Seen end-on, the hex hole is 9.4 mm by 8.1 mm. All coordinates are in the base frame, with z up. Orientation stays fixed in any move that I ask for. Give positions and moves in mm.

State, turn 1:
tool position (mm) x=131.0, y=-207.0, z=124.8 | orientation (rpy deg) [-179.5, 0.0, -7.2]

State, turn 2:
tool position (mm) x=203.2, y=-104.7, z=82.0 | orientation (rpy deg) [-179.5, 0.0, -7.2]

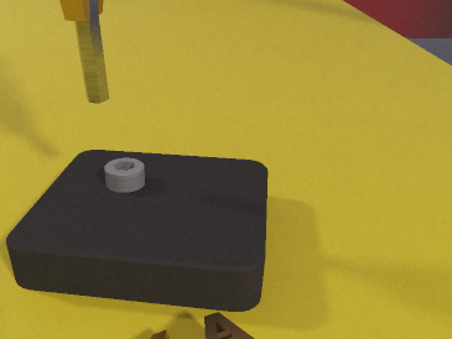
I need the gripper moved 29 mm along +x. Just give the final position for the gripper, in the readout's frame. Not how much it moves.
x=232.2, y=-104.7, z=82.0

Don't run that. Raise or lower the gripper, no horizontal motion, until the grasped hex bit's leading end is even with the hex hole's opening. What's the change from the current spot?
x=0.0, y=0.0, z=-26.6

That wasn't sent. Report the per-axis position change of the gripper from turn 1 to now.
x=72.2, y=102.3, z=-42.8
